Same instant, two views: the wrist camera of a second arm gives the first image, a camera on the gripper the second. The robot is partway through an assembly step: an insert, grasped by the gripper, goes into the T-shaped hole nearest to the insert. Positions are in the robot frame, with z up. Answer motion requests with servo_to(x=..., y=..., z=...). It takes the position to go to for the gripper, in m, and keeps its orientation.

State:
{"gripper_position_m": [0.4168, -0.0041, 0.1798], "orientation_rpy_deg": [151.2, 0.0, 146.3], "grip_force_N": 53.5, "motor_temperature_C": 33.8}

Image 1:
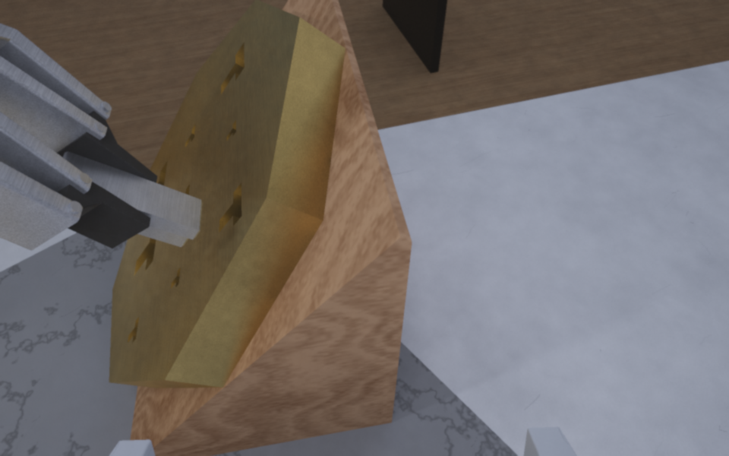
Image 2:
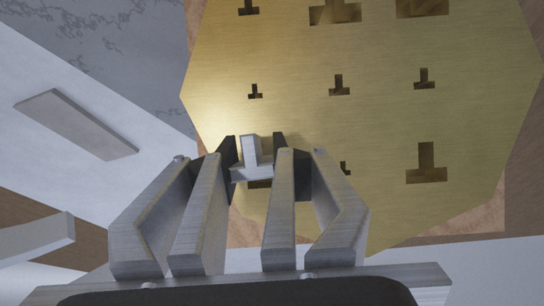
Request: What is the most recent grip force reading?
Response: 53.5 N

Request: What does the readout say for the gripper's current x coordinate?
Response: 0.4168 m

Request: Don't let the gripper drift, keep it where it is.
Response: servo_to(x=0.4168, y=-0.0041, z=0.1798)
